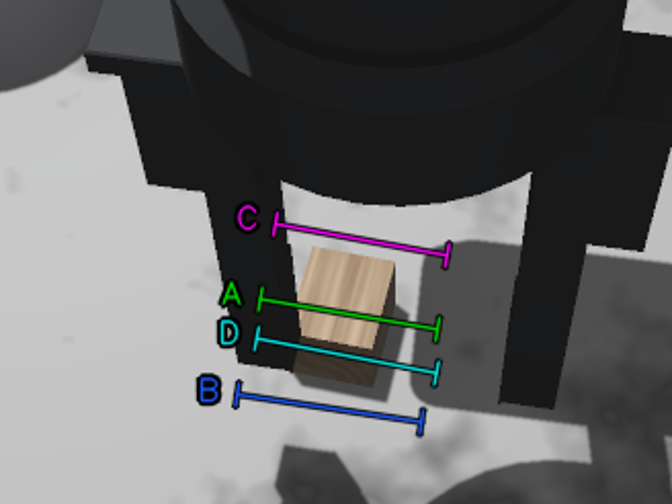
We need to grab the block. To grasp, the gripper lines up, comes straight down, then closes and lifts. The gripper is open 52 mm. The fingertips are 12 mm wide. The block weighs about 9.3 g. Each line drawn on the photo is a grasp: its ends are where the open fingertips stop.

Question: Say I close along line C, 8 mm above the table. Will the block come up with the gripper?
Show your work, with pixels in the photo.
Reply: Open fingertips: (275, 224) and (447, 255)
Way in: clear.
Between the pads: nothing. They close 8 mm to the side of it.
Answer: No.
